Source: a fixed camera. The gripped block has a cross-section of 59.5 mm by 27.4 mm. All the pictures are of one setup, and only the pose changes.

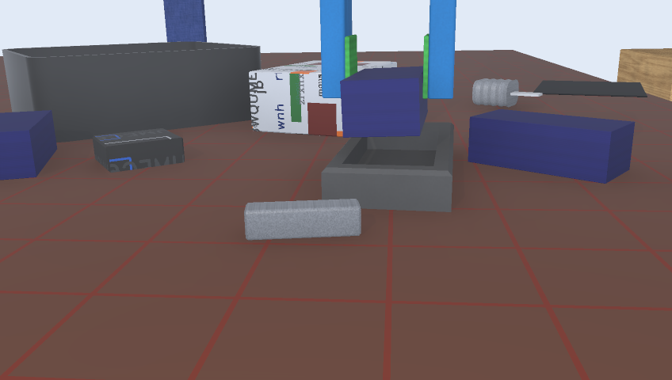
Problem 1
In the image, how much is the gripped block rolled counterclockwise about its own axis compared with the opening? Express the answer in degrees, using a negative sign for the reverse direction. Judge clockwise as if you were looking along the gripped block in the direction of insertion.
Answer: 0
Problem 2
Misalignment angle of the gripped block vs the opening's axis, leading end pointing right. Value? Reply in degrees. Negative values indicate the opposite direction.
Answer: 2
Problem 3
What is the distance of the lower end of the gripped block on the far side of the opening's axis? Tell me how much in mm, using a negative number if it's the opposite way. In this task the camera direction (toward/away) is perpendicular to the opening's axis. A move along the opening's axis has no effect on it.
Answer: 6.4
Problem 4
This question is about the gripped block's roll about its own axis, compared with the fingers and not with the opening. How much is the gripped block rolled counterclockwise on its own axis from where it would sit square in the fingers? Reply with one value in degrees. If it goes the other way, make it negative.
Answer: 0
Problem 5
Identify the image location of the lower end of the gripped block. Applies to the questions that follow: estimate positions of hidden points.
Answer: (389,123)
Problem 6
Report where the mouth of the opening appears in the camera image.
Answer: (395,145)

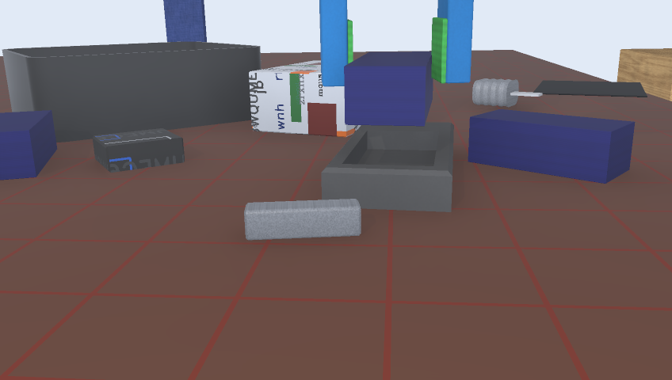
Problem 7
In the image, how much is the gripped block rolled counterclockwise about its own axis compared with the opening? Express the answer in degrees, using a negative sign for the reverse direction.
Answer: 0
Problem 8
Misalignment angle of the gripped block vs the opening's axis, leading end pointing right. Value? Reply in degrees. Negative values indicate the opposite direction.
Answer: 0
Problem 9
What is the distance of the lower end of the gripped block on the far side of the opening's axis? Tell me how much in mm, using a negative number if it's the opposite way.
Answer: 0.8
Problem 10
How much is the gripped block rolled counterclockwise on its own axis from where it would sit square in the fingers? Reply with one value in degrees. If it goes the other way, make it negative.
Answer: -14
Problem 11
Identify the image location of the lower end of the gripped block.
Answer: (393,110)
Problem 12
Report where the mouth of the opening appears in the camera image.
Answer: (395,145)

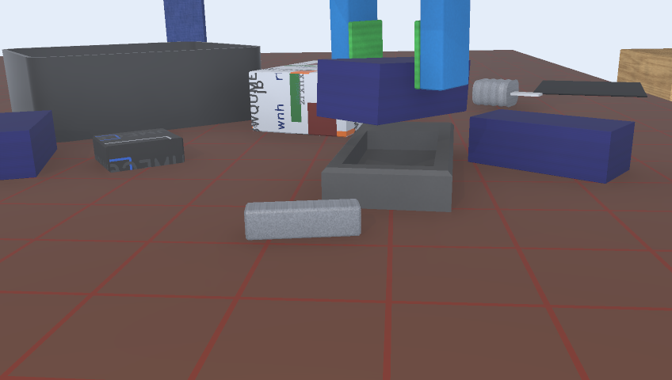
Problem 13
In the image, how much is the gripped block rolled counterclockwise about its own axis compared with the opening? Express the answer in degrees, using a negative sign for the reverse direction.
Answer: -30
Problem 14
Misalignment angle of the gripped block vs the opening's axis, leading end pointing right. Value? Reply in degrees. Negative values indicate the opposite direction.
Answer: -2
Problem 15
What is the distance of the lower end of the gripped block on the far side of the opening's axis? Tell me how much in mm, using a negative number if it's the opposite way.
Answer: -3.3
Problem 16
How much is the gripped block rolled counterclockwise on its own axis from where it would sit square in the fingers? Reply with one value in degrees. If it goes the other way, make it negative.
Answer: 0
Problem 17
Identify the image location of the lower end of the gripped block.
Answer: (395,113)
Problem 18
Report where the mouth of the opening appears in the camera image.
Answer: (395,145)
